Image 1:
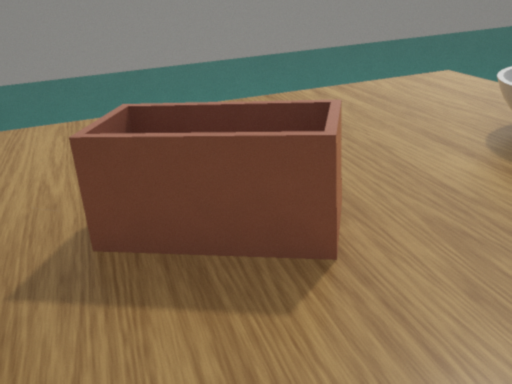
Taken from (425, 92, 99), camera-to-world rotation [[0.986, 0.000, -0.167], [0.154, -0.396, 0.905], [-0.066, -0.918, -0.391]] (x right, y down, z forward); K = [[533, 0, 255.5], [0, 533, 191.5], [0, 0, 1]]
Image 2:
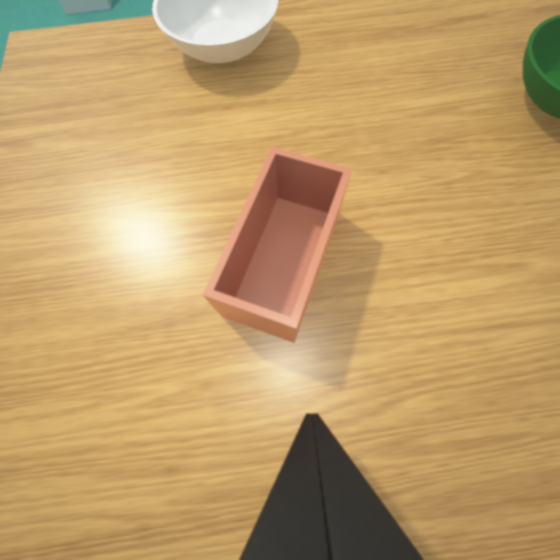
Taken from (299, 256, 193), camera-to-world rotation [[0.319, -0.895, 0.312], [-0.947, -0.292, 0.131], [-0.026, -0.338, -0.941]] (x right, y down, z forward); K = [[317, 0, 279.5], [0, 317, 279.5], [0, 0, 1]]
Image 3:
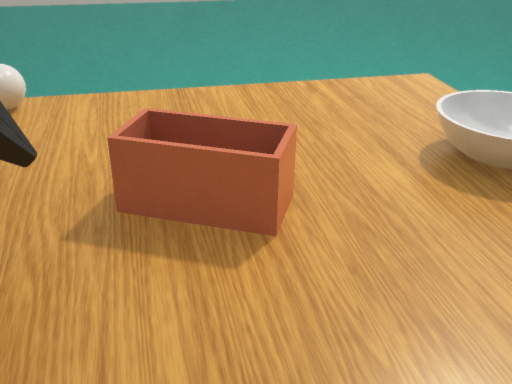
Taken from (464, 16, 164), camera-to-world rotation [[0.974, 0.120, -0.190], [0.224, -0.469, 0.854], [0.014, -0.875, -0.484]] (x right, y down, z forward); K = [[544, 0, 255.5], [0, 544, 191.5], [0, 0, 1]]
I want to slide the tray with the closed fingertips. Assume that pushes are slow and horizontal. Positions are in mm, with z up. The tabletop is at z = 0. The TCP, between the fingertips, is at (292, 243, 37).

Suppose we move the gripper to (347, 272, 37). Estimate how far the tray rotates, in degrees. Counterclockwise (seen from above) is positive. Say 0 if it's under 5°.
0

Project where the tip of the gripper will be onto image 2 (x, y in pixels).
(289, 288)

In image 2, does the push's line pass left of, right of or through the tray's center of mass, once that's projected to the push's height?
Through it

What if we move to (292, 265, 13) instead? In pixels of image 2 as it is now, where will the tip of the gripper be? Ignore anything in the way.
(269, 402)

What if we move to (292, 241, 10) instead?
(311, 416)

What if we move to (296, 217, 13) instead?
(360, 424)

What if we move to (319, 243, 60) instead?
(334, 354)

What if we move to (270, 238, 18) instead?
(305, 467)

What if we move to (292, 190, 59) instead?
(456, 473)
